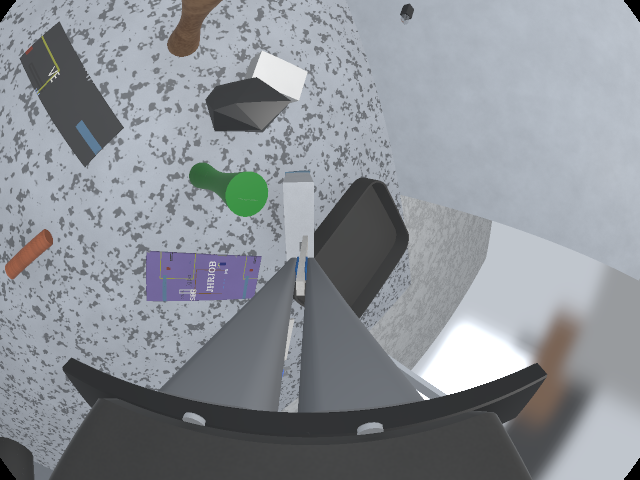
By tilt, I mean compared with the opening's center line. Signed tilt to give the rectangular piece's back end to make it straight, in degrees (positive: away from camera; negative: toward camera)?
+5.2°

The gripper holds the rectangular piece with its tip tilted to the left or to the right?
The tip is tilted to the right.

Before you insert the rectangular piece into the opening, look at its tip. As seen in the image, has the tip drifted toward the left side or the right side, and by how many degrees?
The right side, 4.2 degrees

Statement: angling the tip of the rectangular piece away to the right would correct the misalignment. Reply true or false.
false

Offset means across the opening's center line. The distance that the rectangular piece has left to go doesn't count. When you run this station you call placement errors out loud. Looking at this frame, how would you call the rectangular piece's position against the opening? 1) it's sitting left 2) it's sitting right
2

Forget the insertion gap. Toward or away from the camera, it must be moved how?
Away from the camera

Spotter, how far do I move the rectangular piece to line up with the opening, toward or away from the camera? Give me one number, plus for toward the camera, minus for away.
-10 mm

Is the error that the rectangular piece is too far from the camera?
No
